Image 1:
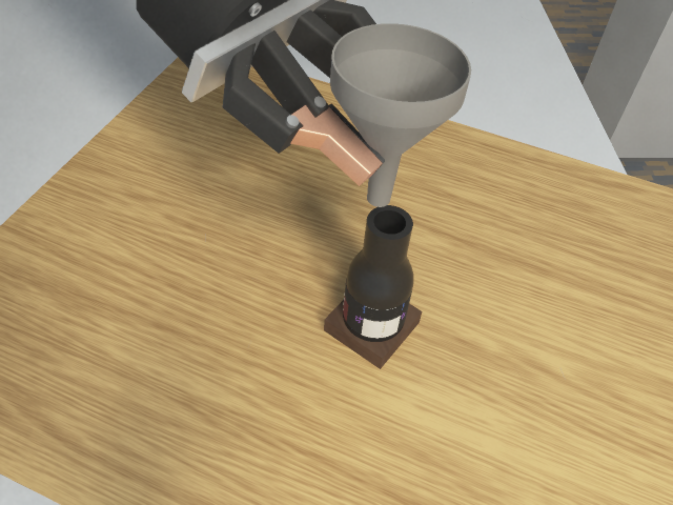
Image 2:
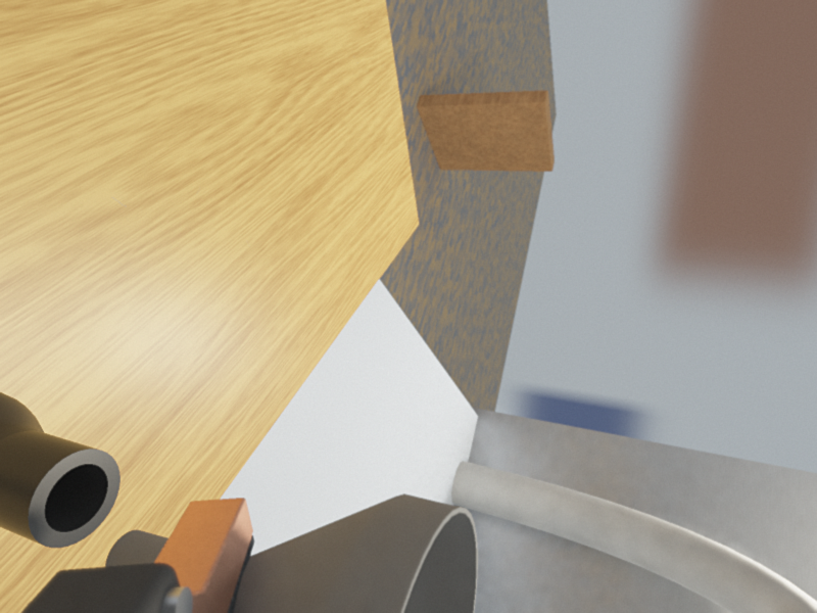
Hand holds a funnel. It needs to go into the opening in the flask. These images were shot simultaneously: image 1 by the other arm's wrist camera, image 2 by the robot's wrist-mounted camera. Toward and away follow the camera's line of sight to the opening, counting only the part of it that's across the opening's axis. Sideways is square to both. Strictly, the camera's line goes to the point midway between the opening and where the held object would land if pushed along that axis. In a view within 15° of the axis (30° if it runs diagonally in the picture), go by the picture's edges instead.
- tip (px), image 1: (378, 198)
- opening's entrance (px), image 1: (389, 222)
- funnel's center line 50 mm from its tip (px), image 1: (395, 98)
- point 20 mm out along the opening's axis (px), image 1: (395, 189)
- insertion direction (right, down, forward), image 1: [-0.05, 0.64, 0.77]
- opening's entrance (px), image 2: (78, 497)
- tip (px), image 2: (127, 555)
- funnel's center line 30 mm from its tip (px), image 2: (247, 600)
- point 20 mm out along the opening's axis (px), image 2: (147, 522)
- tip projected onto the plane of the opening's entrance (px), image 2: (70, 532)
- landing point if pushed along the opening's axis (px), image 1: (374, 225)

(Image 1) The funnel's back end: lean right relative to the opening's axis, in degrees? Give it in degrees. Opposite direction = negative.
0.8

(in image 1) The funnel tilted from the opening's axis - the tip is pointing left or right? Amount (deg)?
left, 0.8 degrees

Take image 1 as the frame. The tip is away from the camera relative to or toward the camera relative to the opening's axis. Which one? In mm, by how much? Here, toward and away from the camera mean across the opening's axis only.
toward, 3.6 mm

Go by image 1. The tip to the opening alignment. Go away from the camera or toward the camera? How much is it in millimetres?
away, 3.6 mm

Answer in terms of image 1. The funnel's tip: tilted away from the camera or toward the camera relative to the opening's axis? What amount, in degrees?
toward, 1.4 degrees

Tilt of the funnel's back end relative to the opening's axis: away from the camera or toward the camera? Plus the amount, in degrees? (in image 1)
away, 1.4 degrees
